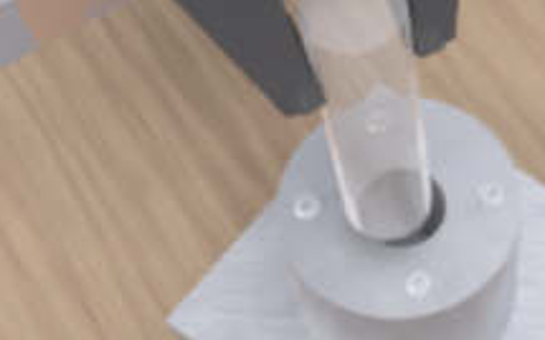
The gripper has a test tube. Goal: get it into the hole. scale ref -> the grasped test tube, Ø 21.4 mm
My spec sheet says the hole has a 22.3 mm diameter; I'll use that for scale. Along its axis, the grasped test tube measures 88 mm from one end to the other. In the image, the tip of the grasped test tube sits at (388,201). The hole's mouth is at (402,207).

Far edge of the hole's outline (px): (398,168)
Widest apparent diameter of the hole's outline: 87 px
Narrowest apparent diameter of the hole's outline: 78 px
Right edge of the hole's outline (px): (446,201)
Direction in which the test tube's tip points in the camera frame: [0.03, 0.54, 0.84]
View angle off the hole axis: 26°
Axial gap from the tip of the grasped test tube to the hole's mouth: 7 mm
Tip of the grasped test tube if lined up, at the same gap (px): (401,195)
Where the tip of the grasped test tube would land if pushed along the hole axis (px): (390,213)
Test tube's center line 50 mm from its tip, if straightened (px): (376,99)
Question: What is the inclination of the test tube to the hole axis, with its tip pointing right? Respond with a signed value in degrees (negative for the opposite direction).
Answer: +2
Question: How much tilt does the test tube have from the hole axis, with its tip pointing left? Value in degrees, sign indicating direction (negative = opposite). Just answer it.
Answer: -2
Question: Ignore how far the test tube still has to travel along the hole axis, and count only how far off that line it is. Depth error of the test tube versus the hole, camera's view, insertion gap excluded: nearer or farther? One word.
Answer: nearer
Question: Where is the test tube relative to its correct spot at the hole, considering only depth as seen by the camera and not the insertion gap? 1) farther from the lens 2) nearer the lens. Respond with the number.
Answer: 2
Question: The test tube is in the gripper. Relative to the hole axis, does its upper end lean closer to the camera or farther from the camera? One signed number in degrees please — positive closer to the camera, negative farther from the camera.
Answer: +1
